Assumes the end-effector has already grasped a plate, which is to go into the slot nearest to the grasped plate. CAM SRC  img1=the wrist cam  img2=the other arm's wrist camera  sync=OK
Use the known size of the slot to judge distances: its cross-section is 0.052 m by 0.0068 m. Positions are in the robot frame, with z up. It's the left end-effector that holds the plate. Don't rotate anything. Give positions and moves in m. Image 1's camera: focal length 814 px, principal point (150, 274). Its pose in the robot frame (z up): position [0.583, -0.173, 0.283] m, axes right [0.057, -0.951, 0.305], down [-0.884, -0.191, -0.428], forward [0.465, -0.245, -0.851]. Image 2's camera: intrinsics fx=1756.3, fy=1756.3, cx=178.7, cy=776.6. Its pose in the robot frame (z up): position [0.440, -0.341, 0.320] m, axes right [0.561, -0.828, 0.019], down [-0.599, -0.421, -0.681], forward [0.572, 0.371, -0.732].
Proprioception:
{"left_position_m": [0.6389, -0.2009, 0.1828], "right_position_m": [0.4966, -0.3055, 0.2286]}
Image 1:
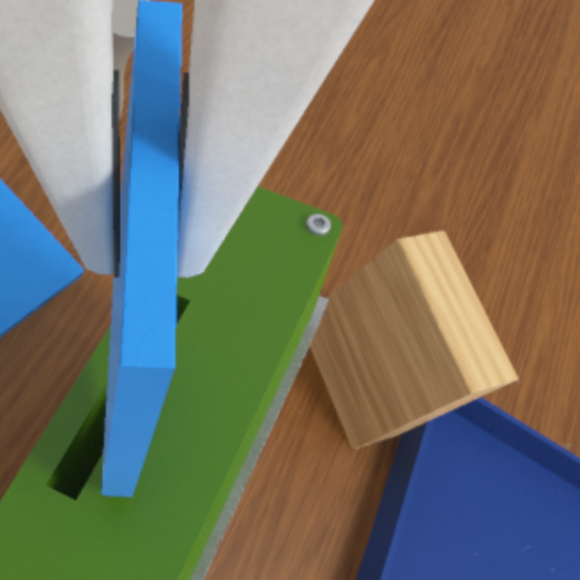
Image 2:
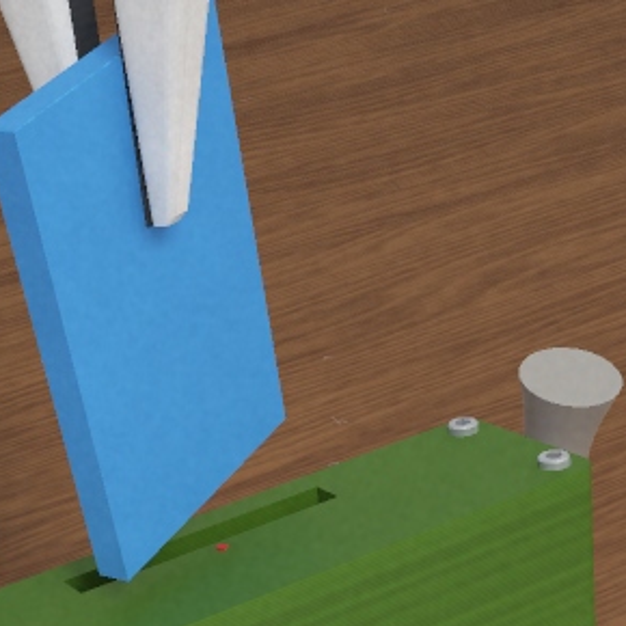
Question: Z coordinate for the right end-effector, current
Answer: 0.2286 m
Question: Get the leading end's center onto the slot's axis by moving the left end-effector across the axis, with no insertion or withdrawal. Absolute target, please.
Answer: [0.6389, -0.2010, 0.1828]
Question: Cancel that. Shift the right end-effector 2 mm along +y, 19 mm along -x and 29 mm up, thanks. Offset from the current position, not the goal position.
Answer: [-0.0190, 0.0020, 0.0290]
